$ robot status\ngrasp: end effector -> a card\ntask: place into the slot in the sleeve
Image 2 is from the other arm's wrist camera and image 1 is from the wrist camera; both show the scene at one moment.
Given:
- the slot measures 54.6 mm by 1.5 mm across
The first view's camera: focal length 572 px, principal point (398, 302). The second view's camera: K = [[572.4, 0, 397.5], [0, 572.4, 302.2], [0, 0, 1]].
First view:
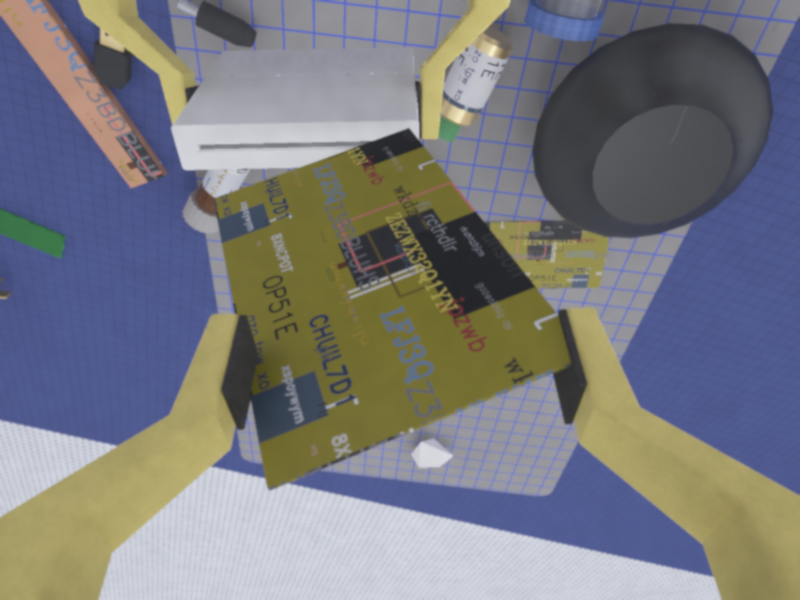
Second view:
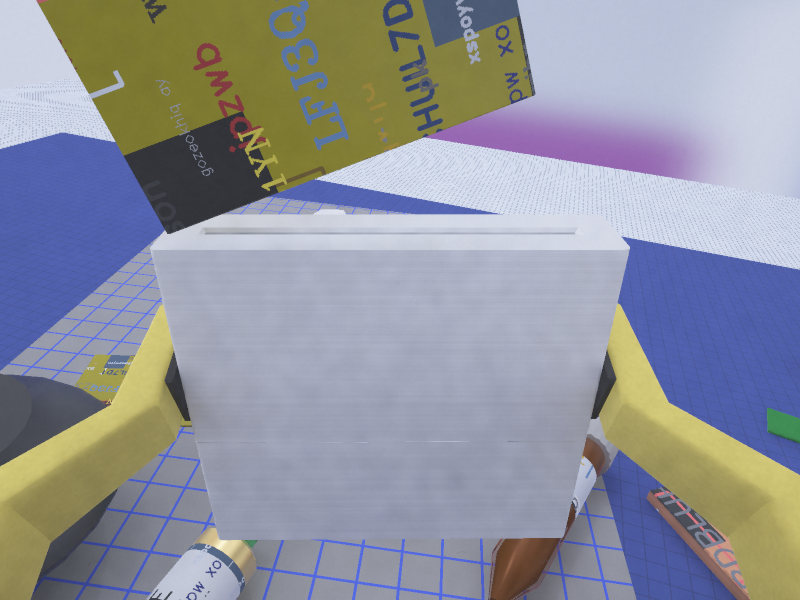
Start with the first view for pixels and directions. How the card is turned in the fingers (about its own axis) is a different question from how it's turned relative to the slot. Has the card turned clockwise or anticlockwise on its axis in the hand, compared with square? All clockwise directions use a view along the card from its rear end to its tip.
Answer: anticlockwise
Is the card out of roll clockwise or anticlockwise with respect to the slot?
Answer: anticlockwise
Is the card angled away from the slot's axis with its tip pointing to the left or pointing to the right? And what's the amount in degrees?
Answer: left, 17.6°
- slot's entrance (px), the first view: (297, 145)
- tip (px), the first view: (313, 163)
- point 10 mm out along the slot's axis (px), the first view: (293, 163)
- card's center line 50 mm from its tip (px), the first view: (367, 280)
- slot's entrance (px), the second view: (391, 231)
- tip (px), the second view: (353, 164)
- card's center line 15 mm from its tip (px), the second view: (311, 51)
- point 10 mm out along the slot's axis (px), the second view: (391, 163)
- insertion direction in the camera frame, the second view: [0.00, 0.86, 0.51]
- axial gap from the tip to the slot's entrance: 9.9 mm
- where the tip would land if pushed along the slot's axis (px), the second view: (355, 230)
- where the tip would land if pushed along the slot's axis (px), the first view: (317, 146)
